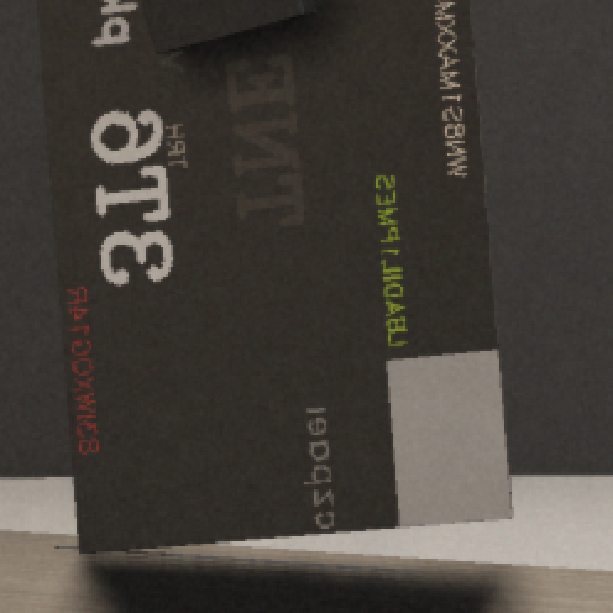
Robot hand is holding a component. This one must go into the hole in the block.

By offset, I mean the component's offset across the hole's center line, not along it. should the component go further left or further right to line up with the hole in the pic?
further left

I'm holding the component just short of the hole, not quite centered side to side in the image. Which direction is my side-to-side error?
Rightward.

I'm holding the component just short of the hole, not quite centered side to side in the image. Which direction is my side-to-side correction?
Leftward.

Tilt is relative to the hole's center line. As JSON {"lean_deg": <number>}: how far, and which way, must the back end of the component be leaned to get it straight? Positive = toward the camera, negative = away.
{"lean_deg": 12}

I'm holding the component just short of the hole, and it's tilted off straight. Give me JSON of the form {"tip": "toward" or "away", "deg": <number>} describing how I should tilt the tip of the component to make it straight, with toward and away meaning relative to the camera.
{"tip": "away", "deg": 12}
